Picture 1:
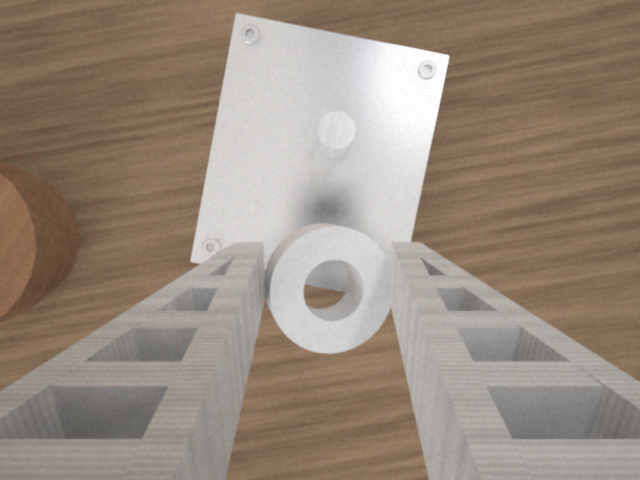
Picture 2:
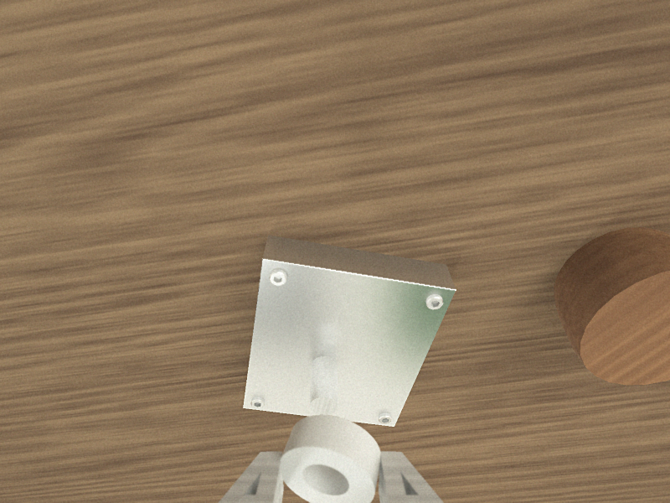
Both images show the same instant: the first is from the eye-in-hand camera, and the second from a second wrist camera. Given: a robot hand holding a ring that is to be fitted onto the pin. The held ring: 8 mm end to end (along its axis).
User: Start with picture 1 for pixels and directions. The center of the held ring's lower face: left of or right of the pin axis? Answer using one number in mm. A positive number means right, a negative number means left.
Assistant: -3
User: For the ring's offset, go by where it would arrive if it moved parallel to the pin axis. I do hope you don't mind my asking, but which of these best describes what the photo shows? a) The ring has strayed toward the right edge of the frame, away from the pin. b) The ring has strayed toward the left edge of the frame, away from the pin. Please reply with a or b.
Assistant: b
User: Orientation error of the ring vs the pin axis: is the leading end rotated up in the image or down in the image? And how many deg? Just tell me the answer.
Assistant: Up, 3 degrees
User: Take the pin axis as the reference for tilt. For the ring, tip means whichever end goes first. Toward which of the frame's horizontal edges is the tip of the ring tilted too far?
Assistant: Toward the top edge
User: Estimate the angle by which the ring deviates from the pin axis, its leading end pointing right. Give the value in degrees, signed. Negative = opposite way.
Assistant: -15
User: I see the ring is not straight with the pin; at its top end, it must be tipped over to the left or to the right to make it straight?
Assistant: It must be tipped to the left.
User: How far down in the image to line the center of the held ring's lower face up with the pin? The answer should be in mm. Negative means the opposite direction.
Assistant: -33
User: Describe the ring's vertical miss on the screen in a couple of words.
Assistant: Too far down
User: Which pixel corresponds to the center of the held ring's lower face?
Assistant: (321, 281)
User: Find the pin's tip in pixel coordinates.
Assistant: (336, 130)
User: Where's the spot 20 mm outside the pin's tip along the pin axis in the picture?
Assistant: (339, 111)
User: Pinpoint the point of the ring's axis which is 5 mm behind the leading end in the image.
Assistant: (329, 286)
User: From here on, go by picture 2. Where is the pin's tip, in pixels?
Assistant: (323, 406)
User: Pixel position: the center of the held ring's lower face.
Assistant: (335, 446)
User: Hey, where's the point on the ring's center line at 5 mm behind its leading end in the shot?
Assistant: (329, 467)
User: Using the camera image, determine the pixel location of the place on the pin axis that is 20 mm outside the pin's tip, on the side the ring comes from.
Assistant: (322, 465)
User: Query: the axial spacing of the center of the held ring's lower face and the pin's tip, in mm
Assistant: 35 mm
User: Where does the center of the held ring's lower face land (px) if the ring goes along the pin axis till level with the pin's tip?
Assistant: (334, 333)
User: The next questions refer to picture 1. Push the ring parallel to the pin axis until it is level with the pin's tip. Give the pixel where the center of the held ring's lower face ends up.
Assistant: (323, 261)
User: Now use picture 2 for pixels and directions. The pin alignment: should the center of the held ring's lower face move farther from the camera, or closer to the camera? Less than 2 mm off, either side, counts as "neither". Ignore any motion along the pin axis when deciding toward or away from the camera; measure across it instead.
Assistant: Farther
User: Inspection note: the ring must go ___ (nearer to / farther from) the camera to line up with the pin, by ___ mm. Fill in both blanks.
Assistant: Farther from, 33 mm
